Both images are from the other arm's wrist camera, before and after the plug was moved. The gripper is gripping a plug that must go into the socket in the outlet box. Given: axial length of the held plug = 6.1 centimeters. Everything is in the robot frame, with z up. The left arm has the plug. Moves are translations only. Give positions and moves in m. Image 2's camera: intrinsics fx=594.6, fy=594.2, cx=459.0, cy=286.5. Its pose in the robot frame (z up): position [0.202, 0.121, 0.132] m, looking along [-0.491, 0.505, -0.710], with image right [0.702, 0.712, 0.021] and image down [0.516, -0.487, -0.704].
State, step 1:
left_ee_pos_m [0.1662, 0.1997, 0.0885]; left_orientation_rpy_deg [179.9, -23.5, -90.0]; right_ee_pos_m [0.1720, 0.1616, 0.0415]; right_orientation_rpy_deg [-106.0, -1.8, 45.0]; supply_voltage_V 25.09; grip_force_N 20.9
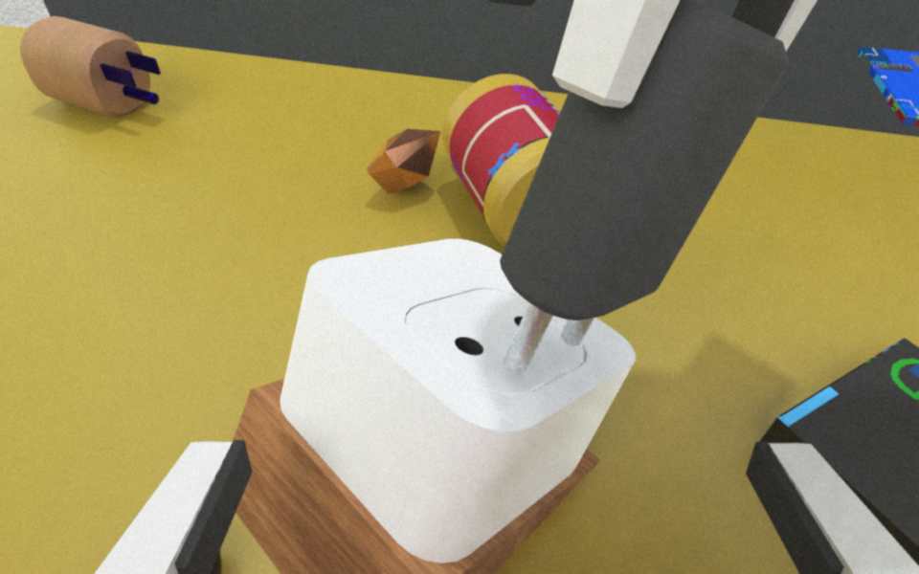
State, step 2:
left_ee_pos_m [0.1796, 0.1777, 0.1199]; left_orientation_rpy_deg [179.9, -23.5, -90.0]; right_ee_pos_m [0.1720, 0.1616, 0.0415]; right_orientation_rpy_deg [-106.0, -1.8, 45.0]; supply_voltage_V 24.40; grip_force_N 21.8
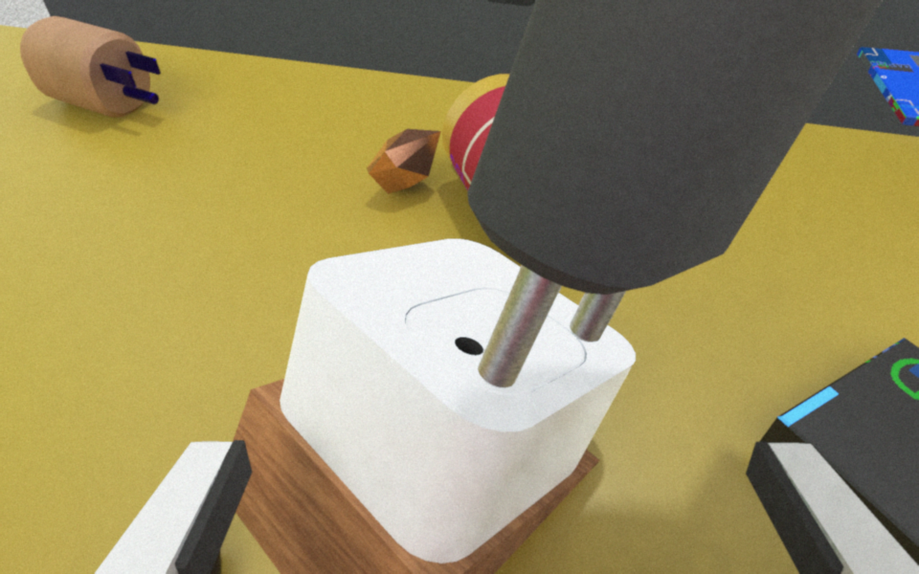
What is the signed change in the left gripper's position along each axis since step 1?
[0.0134, -0.0220, 0.0314]

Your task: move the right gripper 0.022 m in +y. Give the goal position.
[0.1720, 0.1836, 0.0415]
